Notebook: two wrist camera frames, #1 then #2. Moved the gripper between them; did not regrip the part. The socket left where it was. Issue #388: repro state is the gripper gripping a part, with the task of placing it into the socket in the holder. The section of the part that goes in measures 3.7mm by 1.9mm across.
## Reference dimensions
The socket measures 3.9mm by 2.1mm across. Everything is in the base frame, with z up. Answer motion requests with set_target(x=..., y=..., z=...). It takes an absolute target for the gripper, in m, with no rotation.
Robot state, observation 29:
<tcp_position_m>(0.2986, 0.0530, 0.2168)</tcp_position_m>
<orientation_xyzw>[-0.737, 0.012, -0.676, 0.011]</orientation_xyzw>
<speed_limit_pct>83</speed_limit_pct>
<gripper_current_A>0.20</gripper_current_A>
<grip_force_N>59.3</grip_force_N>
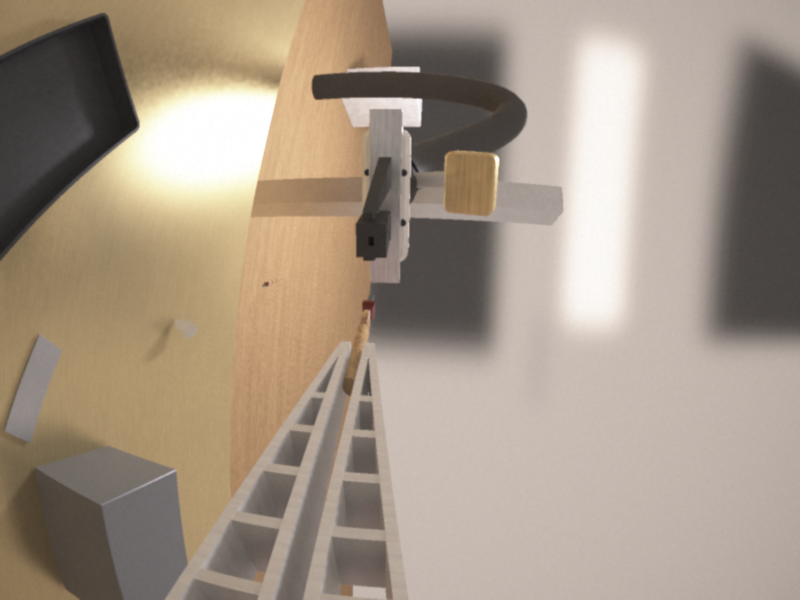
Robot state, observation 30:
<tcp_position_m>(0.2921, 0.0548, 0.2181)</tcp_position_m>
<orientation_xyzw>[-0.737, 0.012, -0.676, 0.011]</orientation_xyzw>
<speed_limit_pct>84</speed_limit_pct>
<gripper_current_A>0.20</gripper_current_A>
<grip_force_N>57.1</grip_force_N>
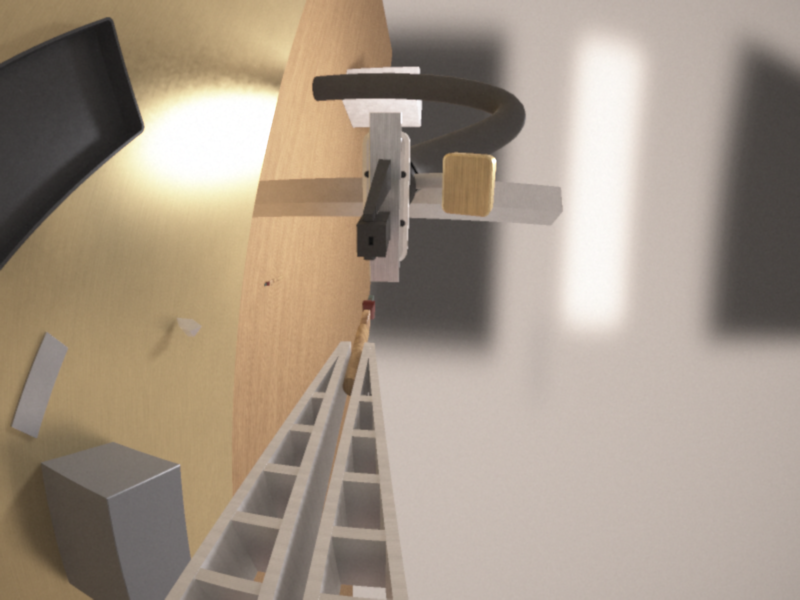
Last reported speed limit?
84%

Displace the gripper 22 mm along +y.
set_target(x=0.2921, y=0.0768, z=0.2181)
